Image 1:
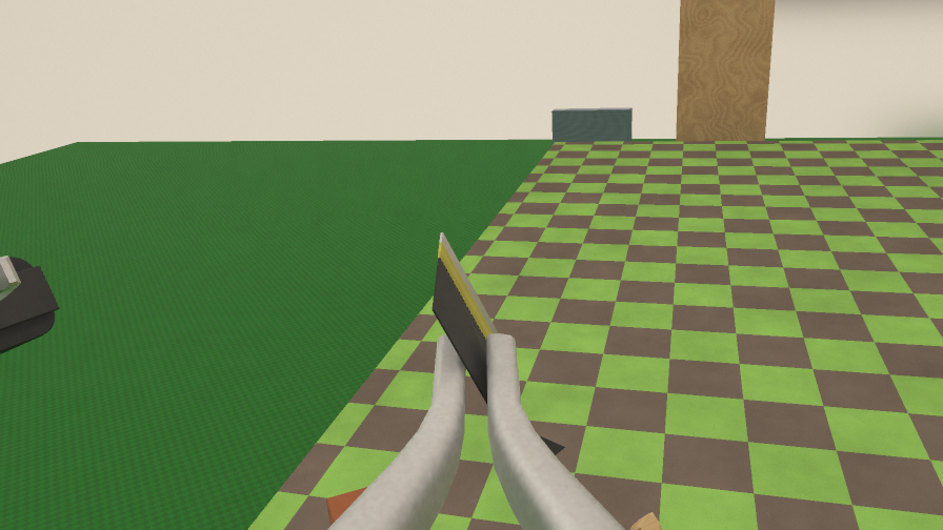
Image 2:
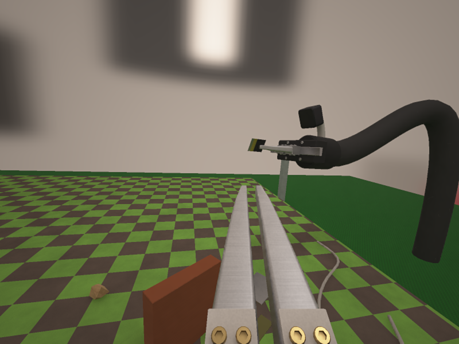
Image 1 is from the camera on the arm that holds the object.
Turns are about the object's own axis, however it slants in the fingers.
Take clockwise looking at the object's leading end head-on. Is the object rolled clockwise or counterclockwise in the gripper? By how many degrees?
26 deg clockwise

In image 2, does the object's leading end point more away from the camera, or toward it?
Toward
